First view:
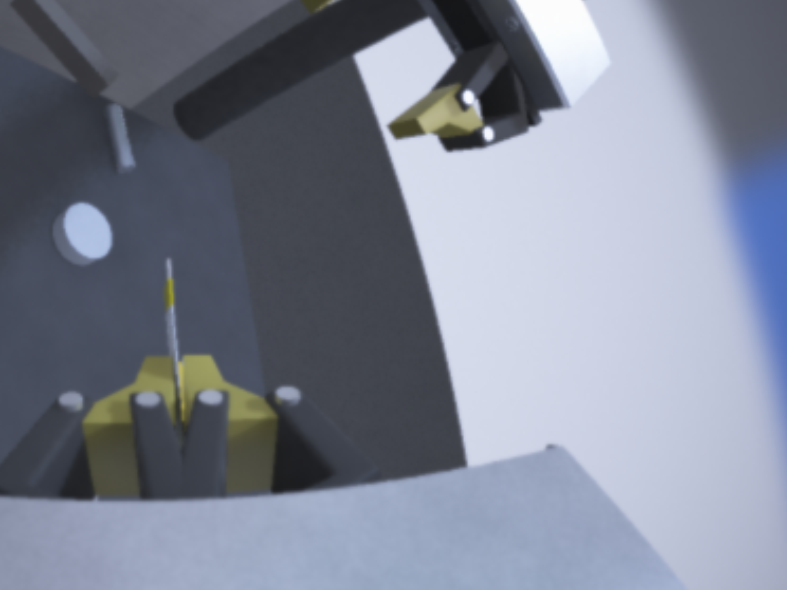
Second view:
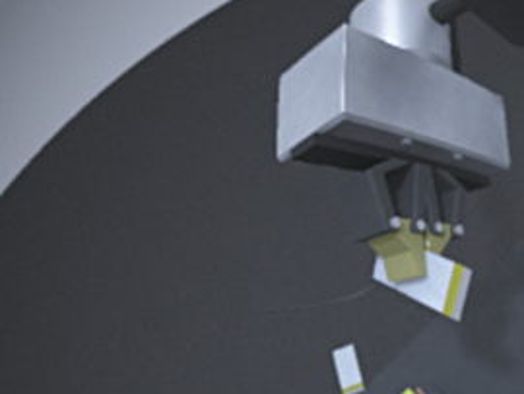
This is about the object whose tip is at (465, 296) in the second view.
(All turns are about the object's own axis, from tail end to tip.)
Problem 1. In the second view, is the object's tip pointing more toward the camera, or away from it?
toward

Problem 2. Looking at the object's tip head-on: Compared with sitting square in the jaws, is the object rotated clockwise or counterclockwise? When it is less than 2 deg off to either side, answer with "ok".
counterclockwise

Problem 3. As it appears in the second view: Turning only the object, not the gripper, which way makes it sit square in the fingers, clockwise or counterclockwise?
clockwise
